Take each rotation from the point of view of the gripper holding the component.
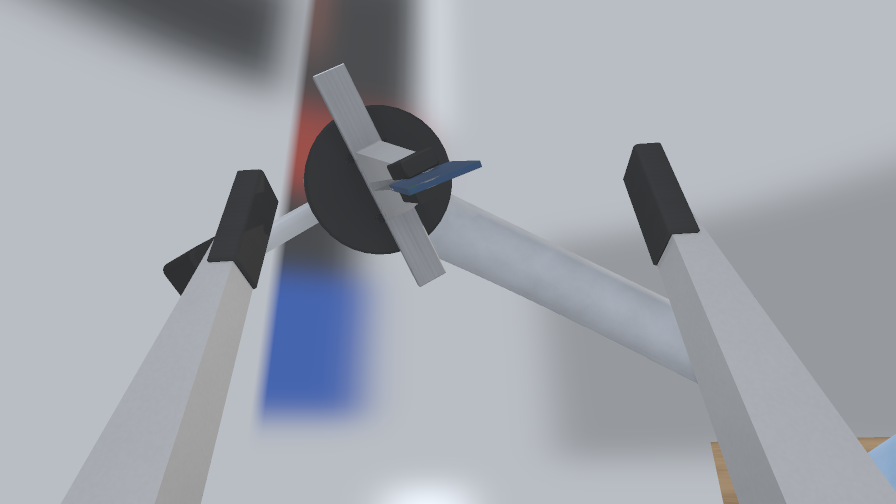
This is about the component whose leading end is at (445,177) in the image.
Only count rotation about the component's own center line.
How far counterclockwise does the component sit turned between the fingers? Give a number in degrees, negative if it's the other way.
5
